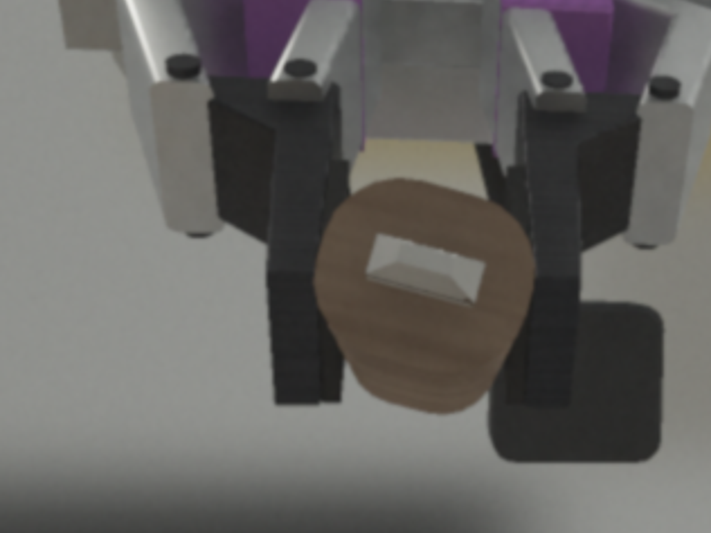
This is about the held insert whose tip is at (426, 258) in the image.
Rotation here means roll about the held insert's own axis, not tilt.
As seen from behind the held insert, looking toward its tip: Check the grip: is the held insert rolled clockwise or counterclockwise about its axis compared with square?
counterclockwise
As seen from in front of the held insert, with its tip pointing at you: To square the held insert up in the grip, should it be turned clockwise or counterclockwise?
counterclockwise
